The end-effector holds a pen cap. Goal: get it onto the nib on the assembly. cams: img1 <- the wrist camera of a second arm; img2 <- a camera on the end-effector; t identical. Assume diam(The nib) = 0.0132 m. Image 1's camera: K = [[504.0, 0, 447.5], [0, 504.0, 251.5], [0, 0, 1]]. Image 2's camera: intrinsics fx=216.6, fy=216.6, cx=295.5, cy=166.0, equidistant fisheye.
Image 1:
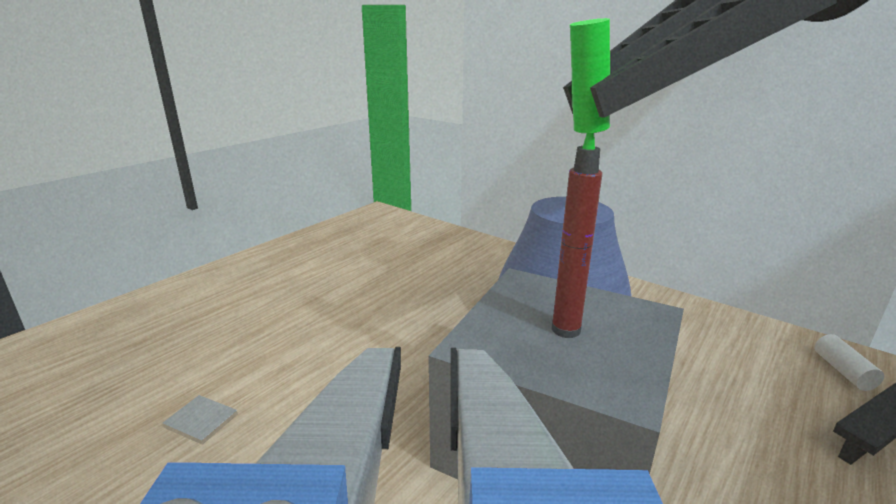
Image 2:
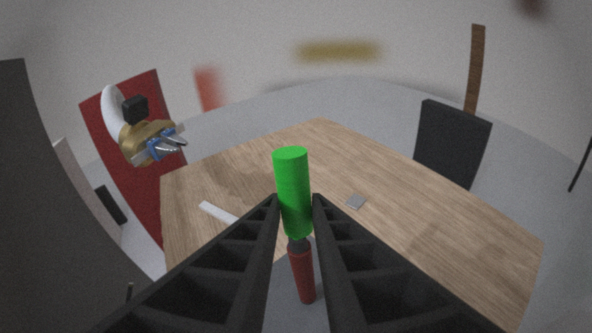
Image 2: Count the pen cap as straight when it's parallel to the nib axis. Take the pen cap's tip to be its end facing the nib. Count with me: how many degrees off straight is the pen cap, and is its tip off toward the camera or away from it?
9 degrees, toward the camera.
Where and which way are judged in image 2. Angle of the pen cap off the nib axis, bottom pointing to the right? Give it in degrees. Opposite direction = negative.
-2
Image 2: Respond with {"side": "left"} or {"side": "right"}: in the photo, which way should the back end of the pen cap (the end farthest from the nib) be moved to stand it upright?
{"side": "left"}
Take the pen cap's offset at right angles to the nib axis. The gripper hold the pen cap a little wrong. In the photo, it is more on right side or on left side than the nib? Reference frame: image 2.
Right side
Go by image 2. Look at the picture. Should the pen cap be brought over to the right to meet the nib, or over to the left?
left
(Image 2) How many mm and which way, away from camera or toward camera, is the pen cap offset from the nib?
2 mm toward the camera.
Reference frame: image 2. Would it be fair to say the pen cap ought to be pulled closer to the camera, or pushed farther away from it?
pushed
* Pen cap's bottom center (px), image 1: [591, 128]
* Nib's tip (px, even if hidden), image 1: [590, 132]
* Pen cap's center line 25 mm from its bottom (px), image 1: [590, 78]
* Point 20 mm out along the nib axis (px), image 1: [595, 92]
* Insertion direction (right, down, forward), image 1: [0.00, 0.90, 0.43]
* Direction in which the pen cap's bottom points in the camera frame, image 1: [0.15, 0.87, 0.47]
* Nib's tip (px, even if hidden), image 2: [295, 228]
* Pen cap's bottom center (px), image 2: [298, 229]
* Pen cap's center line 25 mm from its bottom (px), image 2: [294, 195]
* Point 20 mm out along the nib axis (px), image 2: [291, 206]
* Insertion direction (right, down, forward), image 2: [0.11, 0.82, 0.56]
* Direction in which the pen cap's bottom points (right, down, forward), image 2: [0.10, 0.91, 0.41]
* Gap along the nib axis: 2 mm
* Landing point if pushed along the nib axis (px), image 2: [298, 230]
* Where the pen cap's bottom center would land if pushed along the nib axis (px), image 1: [591, 131]
